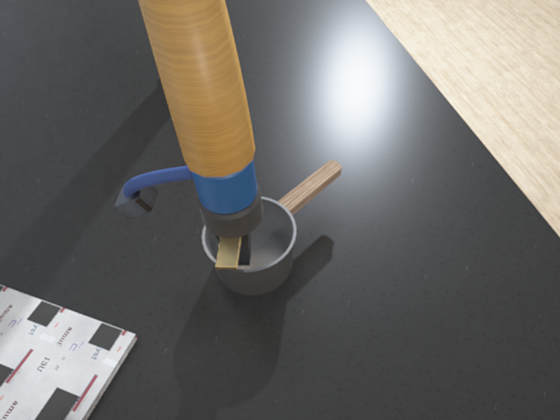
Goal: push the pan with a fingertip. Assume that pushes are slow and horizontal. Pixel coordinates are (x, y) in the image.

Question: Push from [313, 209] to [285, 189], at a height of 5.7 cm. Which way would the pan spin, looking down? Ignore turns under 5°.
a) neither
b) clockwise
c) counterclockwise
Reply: c
